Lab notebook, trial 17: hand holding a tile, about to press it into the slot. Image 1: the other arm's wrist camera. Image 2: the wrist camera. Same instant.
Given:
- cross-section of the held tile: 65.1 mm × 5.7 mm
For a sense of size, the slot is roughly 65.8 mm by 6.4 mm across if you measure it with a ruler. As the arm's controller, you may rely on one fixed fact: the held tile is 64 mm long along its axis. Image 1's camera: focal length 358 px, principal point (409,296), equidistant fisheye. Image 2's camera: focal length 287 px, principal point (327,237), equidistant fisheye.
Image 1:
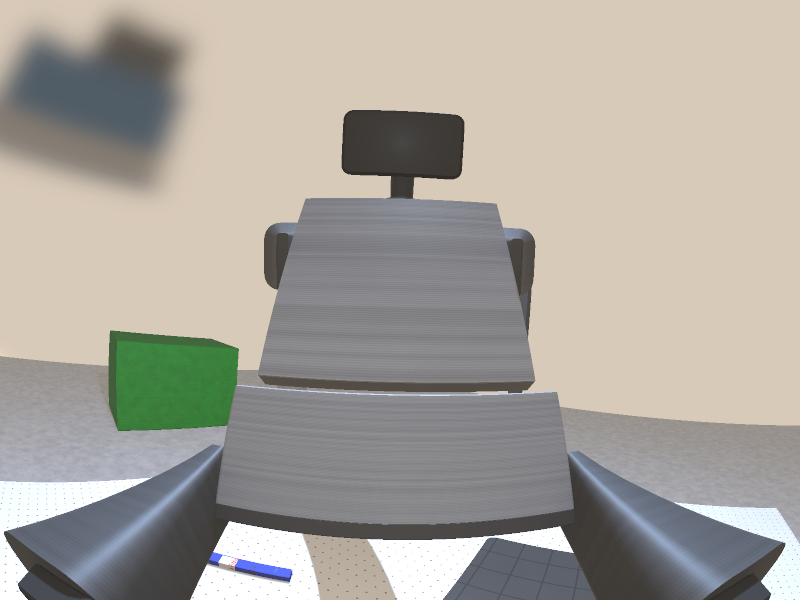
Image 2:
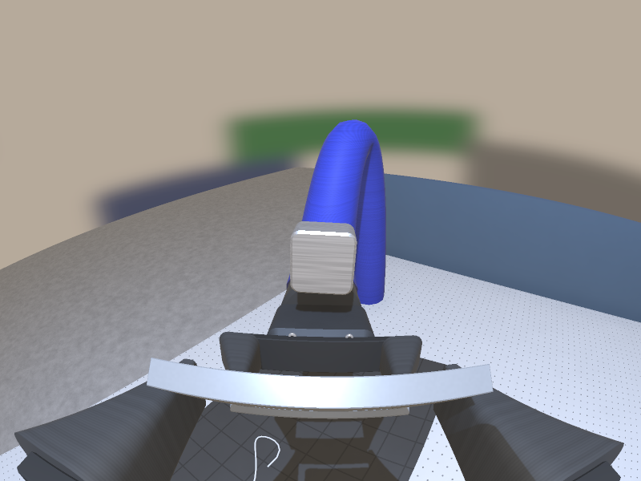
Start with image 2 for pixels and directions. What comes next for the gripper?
It's lined up and straight, so guide it straight in.
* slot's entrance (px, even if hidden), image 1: (396,403)
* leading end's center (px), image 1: (396,387)
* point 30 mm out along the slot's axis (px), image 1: (398,295)
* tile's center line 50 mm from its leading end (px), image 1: (400,233)
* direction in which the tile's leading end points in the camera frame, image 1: [0.00, 0.80, -0.59]
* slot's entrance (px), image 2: (319,403)
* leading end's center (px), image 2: (319,403)
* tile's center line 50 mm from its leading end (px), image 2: (319,396)
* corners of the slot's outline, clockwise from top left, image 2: (238,389), (401,392), (402,407), (237,404)
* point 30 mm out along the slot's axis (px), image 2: (319,400)
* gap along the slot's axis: 4.1 mm
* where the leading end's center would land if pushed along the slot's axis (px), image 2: (319,403)
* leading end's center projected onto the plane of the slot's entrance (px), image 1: (396,404)
